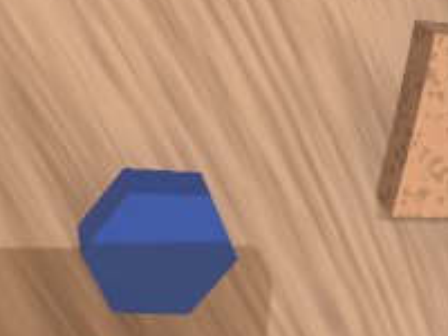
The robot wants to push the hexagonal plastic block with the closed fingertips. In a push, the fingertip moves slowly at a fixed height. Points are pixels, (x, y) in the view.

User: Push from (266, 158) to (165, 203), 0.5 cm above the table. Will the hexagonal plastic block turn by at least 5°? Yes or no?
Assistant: Yes
